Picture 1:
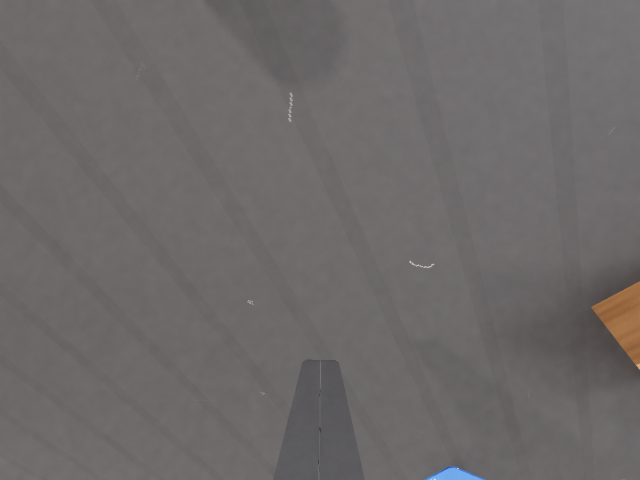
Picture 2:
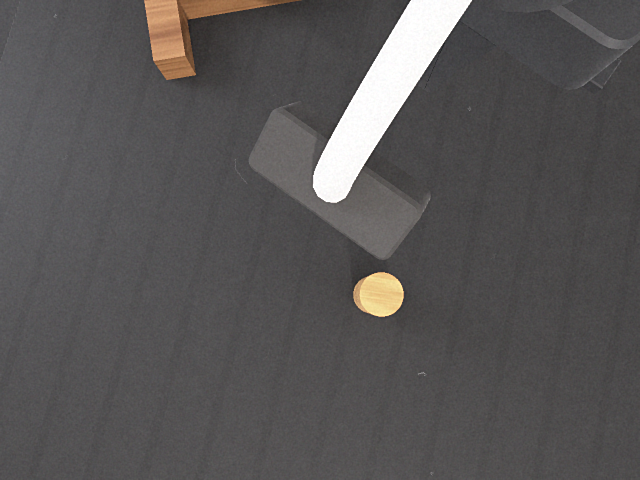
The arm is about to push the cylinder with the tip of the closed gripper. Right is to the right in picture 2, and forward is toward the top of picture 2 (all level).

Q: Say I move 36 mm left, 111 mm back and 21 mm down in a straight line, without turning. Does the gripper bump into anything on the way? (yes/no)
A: yes
